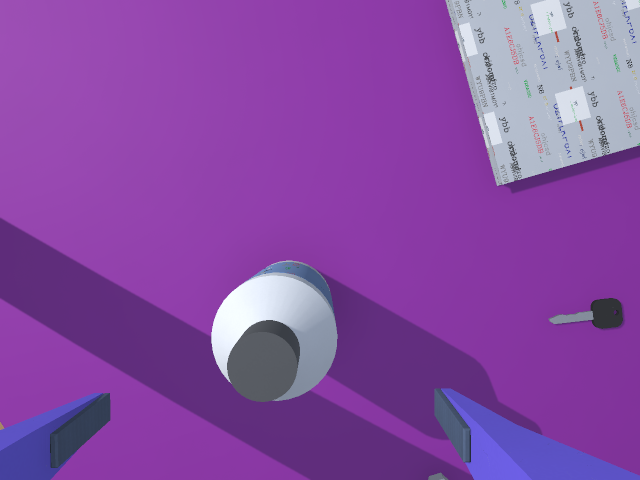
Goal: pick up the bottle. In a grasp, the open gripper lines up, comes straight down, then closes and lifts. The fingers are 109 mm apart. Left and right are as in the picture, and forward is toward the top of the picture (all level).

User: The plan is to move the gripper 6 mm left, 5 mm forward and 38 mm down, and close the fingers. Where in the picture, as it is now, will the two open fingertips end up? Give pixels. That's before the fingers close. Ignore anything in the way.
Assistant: [136, 360] and [396, 356]

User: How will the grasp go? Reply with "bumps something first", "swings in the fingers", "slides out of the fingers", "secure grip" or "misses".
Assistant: secure grip

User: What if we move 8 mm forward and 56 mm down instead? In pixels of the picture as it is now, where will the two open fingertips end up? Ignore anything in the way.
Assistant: [166, 342] and [404, 339]
